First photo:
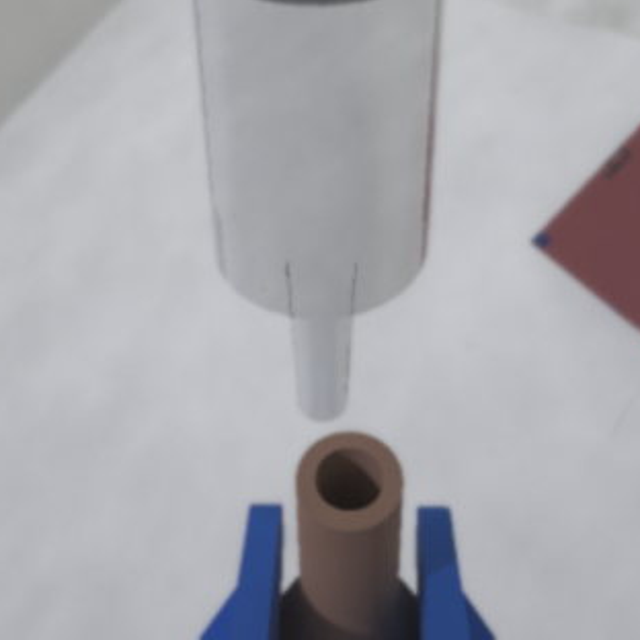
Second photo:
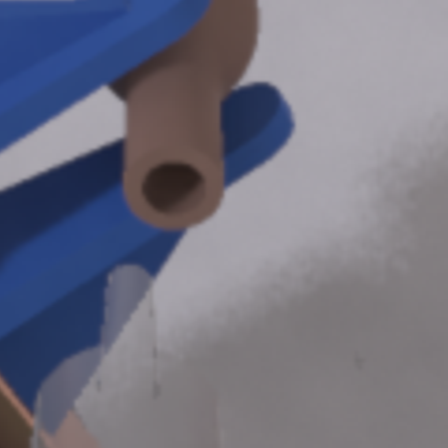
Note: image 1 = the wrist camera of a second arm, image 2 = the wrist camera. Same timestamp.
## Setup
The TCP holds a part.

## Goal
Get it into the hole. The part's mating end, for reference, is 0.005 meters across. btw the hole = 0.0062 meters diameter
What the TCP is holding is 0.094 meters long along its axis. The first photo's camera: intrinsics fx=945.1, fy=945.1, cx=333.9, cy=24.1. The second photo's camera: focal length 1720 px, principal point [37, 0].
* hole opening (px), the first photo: [349, 478]
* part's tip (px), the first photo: [322, 400]
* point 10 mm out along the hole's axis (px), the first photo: [349, 404]
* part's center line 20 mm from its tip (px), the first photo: [320, 206]
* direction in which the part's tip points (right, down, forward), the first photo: [0.00, 0.86, 0.51]
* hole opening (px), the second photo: [174, 188]
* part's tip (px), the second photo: [130, 282]
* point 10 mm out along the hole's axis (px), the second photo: [175, 250]
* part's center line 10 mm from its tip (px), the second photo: [128, 356]
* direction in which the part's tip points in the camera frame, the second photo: [0.06, -0.48, 0.88]
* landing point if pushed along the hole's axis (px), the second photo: [132, 187]
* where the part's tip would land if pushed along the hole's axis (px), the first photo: [324, 514]

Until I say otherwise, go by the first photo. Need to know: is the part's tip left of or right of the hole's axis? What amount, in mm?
2 mm left

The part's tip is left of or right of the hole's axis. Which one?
left

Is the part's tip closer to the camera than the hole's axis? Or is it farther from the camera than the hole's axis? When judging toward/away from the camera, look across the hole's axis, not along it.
closer

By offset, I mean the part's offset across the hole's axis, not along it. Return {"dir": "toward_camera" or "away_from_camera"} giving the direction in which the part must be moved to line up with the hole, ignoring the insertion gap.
{"dir": "away_from_camera"}
